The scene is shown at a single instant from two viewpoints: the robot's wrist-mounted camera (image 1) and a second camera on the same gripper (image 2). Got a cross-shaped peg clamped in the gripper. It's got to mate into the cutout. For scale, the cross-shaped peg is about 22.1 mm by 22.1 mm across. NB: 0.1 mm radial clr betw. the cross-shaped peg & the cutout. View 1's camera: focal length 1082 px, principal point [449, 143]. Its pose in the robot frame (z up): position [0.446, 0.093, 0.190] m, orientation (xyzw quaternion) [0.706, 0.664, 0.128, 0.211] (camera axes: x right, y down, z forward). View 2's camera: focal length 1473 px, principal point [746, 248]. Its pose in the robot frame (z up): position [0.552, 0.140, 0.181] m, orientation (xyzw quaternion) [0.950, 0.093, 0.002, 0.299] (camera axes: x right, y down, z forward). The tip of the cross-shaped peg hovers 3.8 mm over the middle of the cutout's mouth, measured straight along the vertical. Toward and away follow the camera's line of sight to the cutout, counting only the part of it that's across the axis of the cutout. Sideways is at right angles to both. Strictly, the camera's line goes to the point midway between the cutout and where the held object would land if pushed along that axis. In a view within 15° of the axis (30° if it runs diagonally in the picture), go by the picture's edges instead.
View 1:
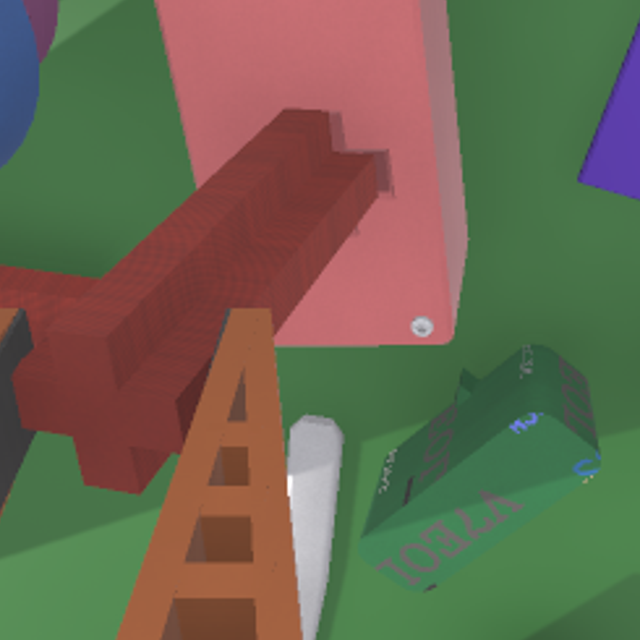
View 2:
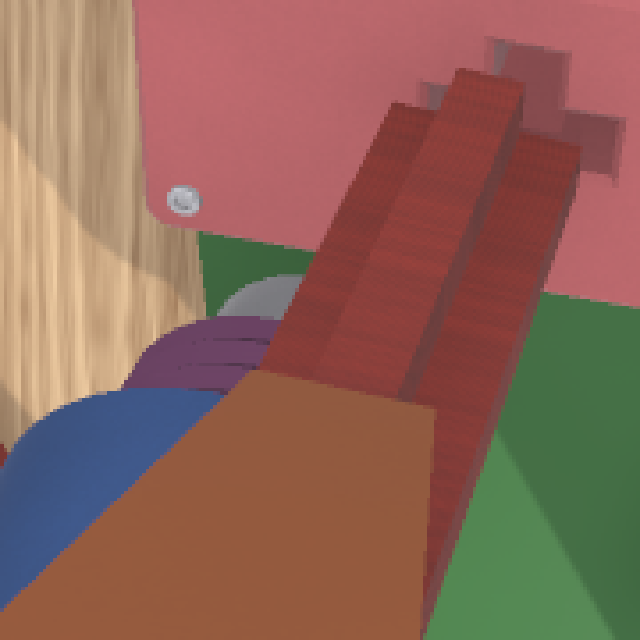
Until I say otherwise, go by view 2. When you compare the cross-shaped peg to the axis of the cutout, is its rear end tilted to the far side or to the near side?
far side

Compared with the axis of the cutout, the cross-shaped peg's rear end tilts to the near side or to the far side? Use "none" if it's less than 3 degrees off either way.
far side

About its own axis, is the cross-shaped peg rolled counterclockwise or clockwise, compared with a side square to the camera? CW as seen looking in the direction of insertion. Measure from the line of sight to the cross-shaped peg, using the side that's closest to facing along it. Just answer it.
counterclockwise

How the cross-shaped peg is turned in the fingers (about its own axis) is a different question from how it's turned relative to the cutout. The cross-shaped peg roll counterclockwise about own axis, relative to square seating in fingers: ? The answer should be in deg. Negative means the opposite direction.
+3
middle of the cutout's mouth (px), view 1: [321, 175]
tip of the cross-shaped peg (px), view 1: [313, 170]
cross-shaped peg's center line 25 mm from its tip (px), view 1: [247, 244]
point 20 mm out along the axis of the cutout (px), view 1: [295, 239]
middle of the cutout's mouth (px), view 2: [519, 135]
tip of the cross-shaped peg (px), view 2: [486, 148]
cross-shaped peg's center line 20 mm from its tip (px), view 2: [435, 268]
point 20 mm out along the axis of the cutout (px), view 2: [486, 230]
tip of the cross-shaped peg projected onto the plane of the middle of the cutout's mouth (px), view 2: [492, 131]
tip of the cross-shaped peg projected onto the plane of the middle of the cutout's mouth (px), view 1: [318, 159]
